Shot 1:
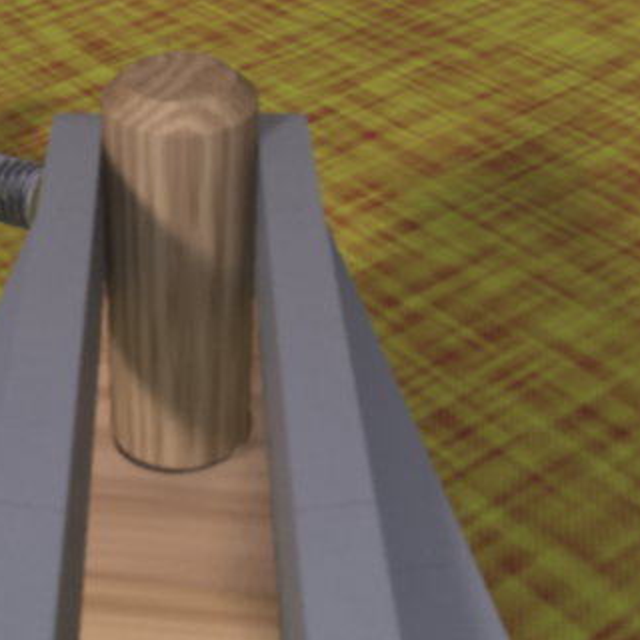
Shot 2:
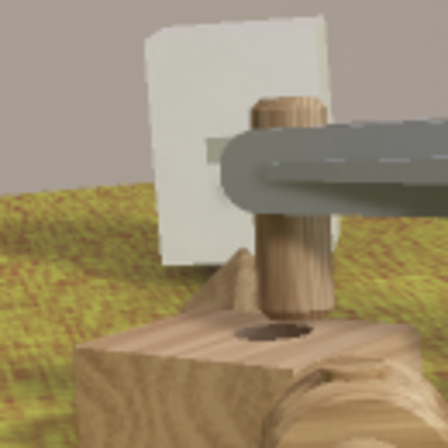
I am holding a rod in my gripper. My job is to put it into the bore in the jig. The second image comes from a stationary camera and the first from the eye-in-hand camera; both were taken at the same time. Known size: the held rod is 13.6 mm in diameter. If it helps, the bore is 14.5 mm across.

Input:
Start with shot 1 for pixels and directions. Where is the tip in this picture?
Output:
(179, 436)
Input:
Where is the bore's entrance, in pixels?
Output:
(182, 425)
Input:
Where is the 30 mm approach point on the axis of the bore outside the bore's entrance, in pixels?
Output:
(151, 173)
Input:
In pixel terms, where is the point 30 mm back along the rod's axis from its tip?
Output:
(179, 173)
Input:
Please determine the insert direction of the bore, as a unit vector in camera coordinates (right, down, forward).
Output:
[0.10, 0.86, 0.50]
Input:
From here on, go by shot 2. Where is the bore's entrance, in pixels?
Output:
(272, 332)
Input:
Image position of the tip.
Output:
(296, 318)
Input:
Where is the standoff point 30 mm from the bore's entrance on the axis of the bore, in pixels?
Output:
(260, 167)
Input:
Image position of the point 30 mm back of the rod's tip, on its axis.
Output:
(289, 151)
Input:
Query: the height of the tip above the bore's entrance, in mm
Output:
2.6 mm
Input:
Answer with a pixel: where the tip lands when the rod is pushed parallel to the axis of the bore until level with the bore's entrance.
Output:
(297, 333)
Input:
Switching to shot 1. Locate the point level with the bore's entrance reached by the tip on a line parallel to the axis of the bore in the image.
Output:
(182, 456)
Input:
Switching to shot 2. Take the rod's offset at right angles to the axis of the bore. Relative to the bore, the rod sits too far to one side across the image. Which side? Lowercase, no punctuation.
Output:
right
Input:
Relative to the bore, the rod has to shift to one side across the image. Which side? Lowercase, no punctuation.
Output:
left
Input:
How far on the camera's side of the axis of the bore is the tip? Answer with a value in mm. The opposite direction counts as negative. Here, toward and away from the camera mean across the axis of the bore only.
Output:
+2.0
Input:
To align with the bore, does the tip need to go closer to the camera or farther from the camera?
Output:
Farther
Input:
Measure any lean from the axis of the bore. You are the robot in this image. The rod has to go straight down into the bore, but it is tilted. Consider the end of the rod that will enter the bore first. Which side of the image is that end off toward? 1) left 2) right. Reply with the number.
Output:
1
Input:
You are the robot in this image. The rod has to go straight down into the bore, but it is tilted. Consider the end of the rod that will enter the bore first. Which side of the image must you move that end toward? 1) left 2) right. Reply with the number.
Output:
2
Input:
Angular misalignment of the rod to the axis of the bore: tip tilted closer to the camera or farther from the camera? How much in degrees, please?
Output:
Closer, 5.1 degrees
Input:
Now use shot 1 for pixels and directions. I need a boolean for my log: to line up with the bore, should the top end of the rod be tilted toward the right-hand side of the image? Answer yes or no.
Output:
no
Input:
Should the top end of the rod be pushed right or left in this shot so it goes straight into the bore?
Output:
Left.
